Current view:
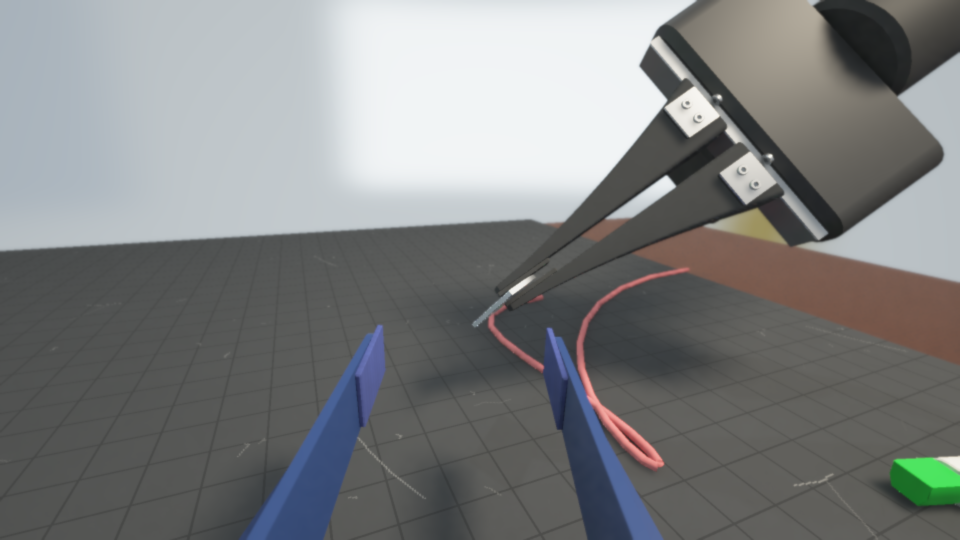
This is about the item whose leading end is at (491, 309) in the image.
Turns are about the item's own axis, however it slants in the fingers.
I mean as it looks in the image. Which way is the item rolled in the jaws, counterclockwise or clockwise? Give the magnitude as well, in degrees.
5° counterclockwise
